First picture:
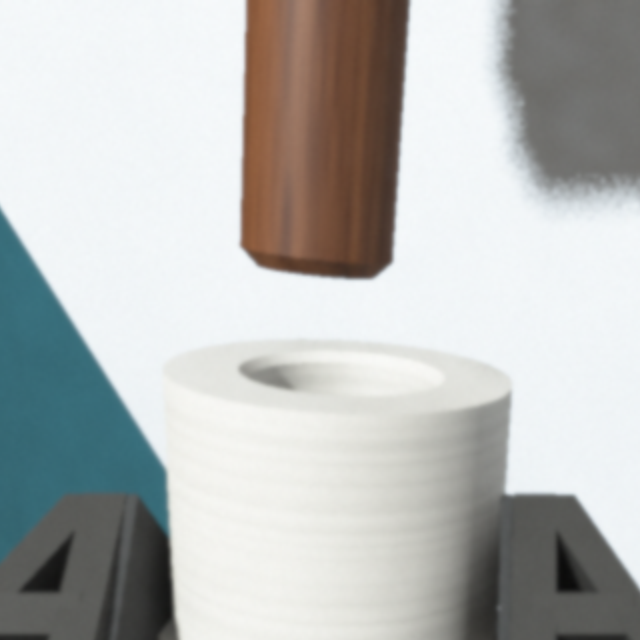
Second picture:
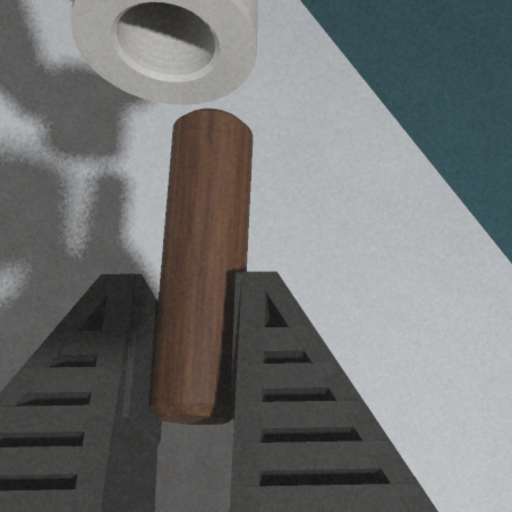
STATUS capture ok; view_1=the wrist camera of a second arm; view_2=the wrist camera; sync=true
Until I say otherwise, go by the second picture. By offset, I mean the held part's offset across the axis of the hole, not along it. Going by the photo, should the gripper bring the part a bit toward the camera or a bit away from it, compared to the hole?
A bit toward the camera, 9.9 mm.
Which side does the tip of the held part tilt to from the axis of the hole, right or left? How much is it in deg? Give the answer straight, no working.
1° right
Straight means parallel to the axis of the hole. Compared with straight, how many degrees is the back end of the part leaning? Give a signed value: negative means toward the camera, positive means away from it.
+4°
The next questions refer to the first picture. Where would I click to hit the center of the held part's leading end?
[316, 272]
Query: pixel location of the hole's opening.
[342, 371]
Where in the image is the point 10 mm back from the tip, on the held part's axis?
[322, 146]
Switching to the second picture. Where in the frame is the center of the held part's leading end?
[213, 126]
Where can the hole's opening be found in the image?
[166, 45]
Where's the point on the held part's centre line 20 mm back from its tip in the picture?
[206, 241]
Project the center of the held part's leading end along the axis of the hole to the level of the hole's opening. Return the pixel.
[215, 97]
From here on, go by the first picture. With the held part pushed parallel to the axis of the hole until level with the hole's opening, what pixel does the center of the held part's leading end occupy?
[316, 339]
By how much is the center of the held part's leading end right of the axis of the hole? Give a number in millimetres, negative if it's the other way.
-2.1
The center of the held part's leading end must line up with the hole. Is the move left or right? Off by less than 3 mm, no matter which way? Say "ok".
ok
